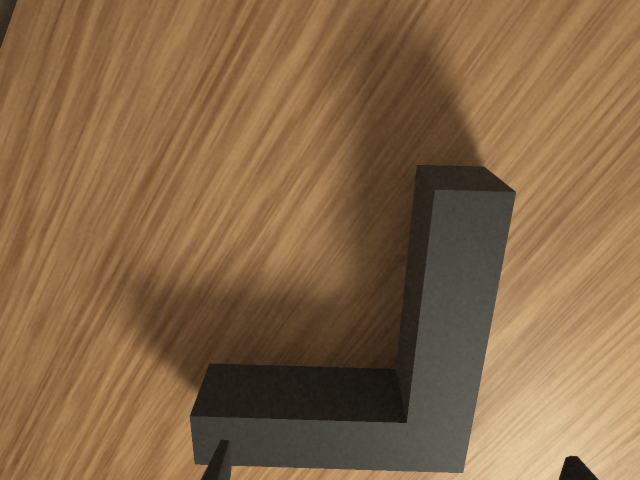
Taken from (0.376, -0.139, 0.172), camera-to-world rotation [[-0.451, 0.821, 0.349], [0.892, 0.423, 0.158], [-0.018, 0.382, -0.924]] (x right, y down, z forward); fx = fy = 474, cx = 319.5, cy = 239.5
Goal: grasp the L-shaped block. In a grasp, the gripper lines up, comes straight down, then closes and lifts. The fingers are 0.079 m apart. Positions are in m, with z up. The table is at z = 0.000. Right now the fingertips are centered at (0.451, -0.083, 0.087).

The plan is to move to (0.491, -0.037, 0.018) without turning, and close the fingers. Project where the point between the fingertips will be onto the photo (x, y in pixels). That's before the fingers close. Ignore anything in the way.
(422, 428)

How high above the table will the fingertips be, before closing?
0.018 m

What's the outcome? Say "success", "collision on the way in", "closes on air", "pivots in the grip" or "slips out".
collision on the way in
